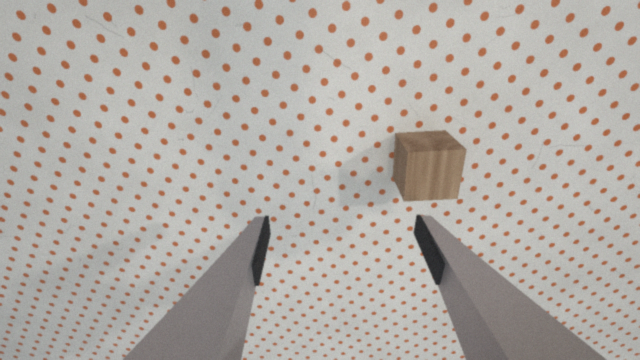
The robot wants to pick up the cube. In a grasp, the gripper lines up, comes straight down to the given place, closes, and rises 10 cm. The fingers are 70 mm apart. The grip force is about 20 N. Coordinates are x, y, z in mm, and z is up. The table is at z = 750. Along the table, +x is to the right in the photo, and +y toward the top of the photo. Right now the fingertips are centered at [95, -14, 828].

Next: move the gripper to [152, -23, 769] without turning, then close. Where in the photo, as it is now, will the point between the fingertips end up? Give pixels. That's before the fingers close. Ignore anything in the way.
[421, 181]

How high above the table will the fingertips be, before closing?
19 mm

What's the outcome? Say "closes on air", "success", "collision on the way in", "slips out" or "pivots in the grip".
success

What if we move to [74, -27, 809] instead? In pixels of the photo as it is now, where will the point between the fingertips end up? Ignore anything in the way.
[301, 222]

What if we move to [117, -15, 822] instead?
[384, 219]

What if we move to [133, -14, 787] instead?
[401, 182]

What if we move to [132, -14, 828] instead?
[418, 224]

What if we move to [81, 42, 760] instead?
[314, 78]

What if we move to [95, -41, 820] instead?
[338, 255]

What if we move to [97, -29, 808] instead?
[342, 223]

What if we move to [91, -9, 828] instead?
[334, 215]
